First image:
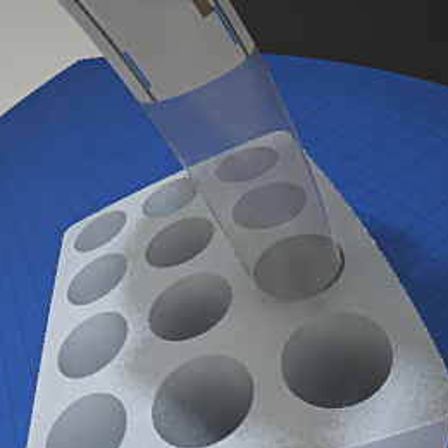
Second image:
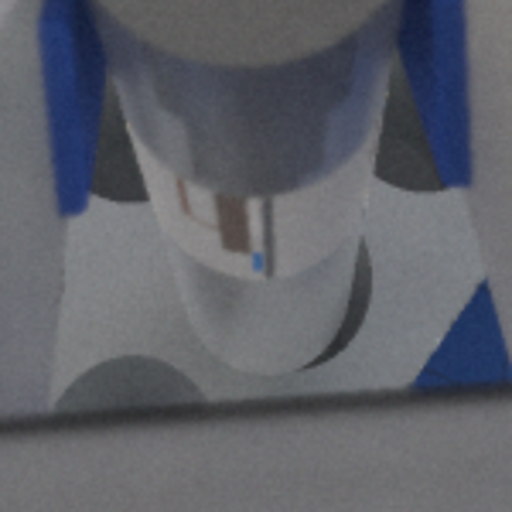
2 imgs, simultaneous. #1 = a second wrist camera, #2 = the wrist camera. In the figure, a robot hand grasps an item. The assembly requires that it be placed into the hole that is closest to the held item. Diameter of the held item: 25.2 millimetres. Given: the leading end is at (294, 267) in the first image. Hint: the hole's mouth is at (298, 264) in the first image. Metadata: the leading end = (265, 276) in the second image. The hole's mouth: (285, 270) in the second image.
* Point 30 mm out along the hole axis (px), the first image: (261, 169)
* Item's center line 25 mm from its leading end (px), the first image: (261, 191)
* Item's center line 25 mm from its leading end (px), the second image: (262, 231)
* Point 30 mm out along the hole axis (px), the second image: (297, 212)
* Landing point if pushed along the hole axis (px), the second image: (264, 280)
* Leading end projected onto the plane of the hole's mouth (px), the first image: (296, 273)
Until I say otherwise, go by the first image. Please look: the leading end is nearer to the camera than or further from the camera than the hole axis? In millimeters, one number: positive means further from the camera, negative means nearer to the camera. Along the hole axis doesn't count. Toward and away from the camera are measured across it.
-3.3
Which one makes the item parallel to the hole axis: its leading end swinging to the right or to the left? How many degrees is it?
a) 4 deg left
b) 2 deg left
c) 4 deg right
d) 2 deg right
b
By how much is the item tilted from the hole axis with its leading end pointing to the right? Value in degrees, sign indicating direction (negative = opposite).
2
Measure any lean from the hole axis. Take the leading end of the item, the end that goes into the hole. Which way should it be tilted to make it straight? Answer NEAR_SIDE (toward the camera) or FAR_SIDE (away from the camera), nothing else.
NEAR_SIDE
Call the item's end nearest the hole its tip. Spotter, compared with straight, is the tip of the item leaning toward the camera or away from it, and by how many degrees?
Away from the camera, 2°
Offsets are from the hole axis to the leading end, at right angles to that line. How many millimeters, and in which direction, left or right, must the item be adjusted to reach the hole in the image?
1.3 mm, right
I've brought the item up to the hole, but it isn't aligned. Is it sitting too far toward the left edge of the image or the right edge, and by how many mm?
The left edge, 1.3 mm
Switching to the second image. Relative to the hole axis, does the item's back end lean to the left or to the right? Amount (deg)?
3 deg left
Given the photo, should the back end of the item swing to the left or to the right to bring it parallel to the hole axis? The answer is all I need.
Right
